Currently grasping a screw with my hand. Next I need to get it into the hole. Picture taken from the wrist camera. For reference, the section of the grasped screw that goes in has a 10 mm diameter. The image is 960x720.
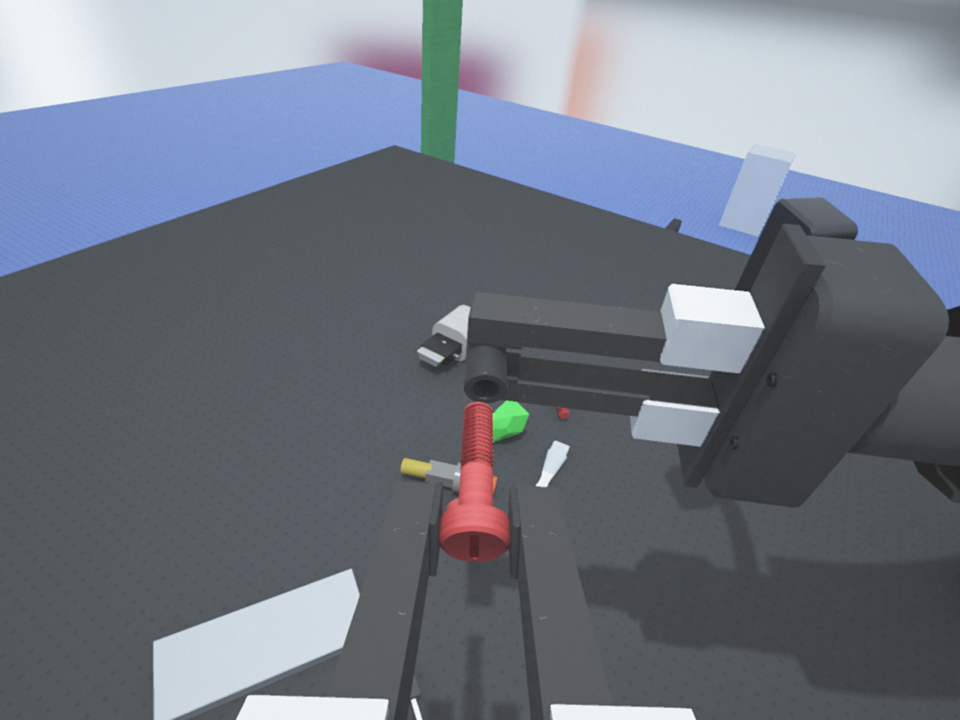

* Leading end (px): (478, 411)
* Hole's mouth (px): (485, 389)
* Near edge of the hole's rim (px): (485, 379)
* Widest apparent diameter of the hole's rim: 28 px
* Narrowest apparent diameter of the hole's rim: 19 px
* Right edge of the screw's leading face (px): (492, 411)
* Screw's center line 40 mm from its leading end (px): (475, 521)
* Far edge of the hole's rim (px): (485, 399)
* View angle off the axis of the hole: 46.5 degrees
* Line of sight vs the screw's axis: 48.9 degrees
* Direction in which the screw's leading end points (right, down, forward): [0.02, -0.69, 0.73]
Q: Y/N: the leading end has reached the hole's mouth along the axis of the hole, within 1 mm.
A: No
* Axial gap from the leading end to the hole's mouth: 16.6 mm
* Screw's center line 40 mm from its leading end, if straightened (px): (475, 521)
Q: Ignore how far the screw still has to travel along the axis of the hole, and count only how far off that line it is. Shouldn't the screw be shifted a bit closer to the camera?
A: No
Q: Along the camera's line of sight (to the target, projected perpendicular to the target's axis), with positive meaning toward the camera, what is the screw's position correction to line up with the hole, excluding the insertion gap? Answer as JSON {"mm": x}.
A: {"mm": -7.1}
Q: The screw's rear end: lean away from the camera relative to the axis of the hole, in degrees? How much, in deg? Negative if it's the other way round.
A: 0.0
